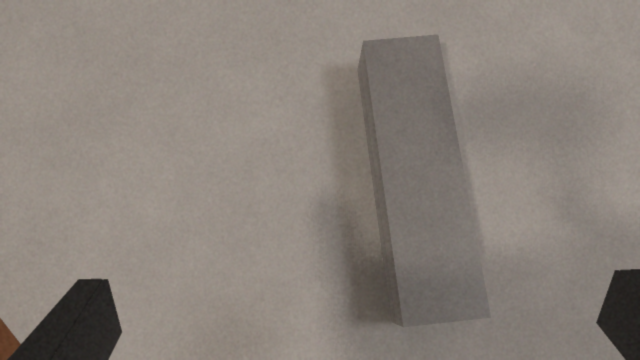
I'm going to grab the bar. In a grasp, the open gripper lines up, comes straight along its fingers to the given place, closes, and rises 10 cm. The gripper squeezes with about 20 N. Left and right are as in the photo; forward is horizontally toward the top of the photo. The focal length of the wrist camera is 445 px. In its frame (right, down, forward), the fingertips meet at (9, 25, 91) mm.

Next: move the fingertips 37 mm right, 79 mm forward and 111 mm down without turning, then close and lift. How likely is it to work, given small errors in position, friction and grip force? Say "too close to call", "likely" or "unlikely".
likely

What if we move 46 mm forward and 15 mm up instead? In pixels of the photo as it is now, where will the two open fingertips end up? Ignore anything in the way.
(110, 62) and (617, 57)

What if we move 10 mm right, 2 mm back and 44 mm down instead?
(213, 306) and (545, 299)

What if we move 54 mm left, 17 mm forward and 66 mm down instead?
(50, 249) and (331, 245)

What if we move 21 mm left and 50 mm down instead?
(117, 300) and (436, 294)

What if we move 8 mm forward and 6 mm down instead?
(132, 266) and (580, 259)

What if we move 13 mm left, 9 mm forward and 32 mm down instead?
(122, 266) and (482, 260)

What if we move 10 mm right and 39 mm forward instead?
(181, 124) and (622, 119)
